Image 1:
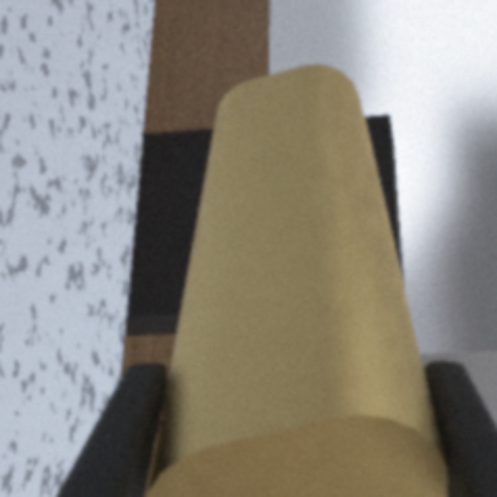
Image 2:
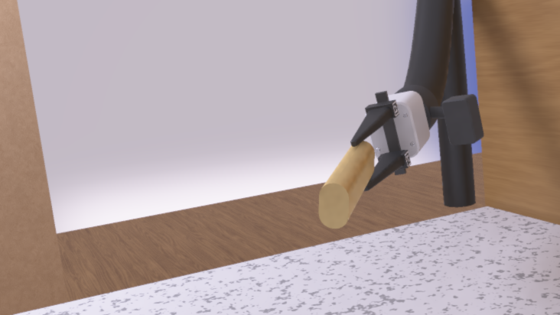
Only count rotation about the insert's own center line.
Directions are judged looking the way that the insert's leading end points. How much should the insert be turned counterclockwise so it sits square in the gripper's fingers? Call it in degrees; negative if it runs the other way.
-16

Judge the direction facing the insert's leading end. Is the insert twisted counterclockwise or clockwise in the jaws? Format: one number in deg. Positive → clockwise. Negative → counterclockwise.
+16

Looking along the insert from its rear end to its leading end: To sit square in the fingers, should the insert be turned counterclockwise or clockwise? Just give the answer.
Clockwise
